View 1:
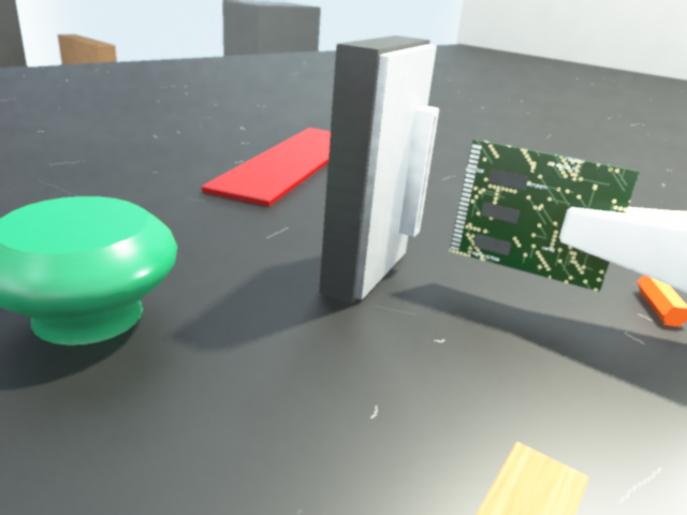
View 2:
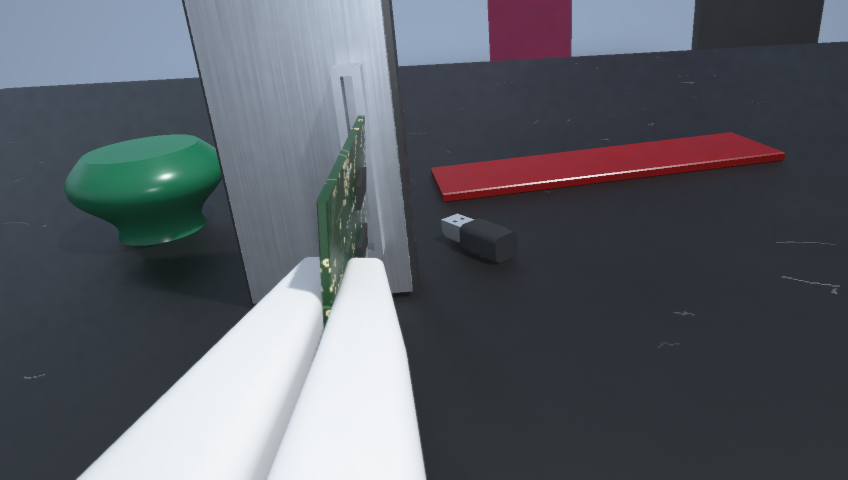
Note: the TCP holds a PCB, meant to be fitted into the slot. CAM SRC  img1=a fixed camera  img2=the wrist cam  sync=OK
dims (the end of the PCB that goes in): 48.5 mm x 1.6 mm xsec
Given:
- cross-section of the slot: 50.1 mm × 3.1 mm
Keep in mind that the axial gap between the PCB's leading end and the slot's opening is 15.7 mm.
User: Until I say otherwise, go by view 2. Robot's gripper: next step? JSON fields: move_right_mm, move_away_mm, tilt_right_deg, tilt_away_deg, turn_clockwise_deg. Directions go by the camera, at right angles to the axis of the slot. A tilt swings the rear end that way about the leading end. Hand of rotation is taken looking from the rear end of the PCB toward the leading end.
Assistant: {"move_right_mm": -4.5, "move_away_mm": -5.1, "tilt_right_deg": 0, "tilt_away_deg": 0, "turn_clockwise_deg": -6}
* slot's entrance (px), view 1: (425, 175)
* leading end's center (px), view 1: (460, 197)
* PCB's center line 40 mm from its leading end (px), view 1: (559, 220)
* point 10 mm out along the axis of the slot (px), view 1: (448, 180)
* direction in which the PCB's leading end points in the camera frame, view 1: [-0.90, -0.27, 0.36]
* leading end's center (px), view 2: (363, 210)
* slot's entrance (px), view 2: (358, 168)
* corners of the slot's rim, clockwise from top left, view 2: (339, 76), (351, 75), (374, 250), (364, 251)
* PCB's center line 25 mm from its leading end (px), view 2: (353, 249)
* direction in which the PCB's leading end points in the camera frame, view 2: [0.00, -0.39, 0.92]
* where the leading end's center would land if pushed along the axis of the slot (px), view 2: (368, 190)
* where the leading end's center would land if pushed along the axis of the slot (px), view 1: (425, 188)
